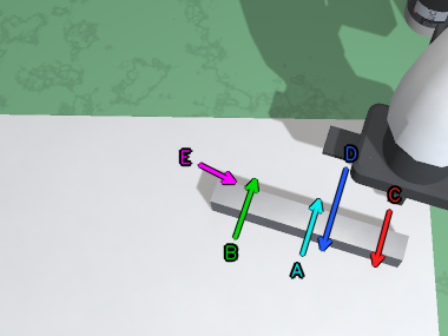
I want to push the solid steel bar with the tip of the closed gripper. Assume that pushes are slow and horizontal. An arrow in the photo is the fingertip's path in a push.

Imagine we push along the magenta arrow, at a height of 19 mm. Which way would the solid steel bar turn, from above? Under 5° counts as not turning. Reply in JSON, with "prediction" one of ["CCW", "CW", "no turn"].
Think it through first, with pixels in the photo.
The push goes from (200, 165) to (233, 181).
In the photo, it goes mostly right.
The center of mass is at (307, 222).
The push's line passes through the center of mass.
Pushing right, through the center of mass, slides it with almost no turn.
Answer: {"prediction": "no turn"}
